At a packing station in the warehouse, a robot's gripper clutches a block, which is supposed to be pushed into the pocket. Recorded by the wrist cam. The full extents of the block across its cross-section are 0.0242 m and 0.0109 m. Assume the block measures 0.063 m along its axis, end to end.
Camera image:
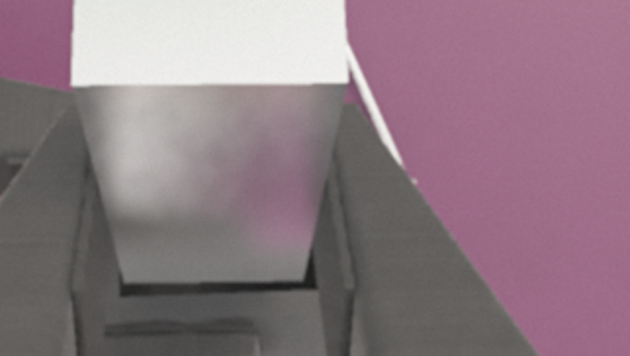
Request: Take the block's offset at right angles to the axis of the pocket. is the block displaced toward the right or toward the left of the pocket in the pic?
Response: toward the left

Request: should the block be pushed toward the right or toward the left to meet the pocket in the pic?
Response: toward the right

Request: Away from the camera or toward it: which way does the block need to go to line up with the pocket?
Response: away

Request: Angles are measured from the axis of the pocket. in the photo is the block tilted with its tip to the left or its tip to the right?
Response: left

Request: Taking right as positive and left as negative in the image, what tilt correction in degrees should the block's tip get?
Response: 5°

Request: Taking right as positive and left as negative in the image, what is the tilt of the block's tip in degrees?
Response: -5°
